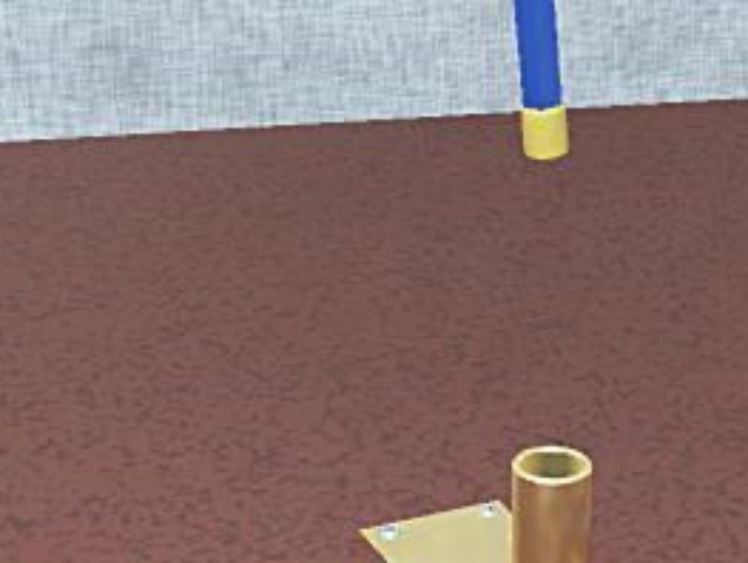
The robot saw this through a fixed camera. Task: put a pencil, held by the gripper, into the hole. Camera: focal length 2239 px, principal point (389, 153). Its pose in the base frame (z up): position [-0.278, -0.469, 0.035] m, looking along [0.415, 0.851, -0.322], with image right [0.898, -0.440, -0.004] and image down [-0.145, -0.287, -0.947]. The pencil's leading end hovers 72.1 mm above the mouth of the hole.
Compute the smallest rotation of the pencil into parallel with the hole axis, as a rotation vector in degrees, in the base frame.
[-2, 7, 0]
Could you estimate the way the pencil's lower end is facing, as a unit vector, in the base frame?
[0.13, 0.03, -0.99]
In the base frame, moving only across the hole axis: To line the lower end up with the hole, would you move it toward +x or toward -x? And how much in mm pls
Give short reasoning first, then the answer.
Move to the right ≈ 2.5 mm, along [0.86, -0.51, 0.00]
Move further from the camera ≈ 5.4 mm, along [0.51, 0.86, 0.00]
x: 2.5 × 0.86 + 5.4 × 0.51 = 4.9 mm
So: +x, 4.9 mm
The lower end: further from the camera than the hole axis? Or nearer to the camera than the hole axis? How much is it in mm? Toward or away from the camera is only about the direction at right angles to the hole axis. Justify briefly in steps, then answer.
Lower end at (546, 154), hole at (552, 463)
Gap along the axis ≈ 72.1 mm
Pushed straight in, it lands at (540, 474)
Its miss has a component of 11.5 px nearer to the camera
Scale that way ≈ 2.12 px/mm
Offset = 11.5 / 2.12 = 5.4 mm
So: Nearer, 5.4 mm
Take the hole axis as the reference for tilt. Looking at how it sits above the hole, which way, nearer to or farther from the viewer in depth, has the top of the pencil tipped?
Toward the viewer
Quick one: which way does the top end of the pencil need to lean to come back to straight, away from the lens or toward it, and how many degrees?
Away from the lens, 5°
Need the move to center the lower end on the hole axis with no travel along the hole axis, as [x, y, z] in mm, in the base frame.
[4.9, 3.4, 0.0]
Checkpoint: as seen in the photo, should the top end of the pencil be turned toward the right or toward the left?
right
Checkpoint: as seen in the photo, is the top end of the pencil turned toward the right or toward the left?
left
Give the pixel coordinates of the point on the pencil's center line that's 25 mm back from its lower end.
(537, 39)
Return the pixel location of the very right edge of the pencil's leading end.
(564, 152)
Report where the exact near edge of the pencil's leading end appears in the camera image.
(546, 161)
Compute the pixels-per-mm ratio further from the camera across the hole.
2.1
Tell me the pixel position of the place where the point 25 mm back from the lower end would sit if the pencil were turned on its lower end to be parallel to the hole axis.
(549, 35)
